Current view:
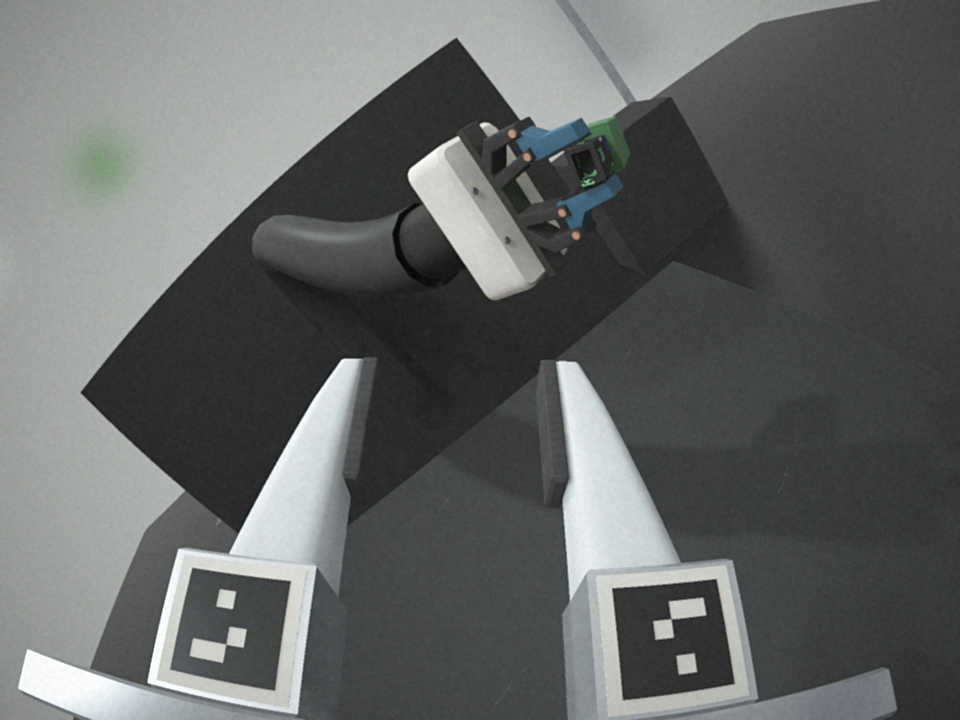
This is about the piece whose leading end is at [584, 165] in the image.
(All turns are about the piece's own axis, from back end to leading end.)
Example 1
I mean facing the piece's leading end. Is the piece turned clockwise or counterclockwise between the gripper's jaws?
Clockwise

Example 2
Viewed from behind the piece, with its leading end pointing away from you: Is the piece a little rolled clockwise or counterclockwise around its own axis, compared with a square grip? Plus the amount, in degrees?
Counterclockwise, 11°
